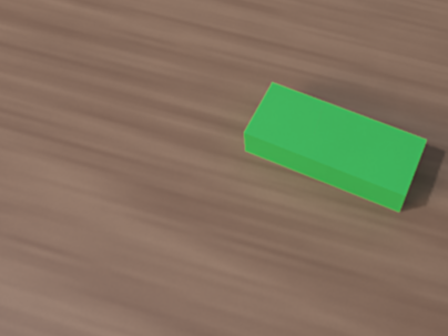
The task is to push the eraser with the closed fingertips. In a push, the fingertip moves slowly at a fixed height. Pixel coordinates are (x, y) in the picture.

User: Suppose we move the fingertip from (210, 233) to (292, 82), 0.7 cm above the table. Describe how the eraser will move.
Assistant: It slides, and turns clockwise by about 50° (seen from above).
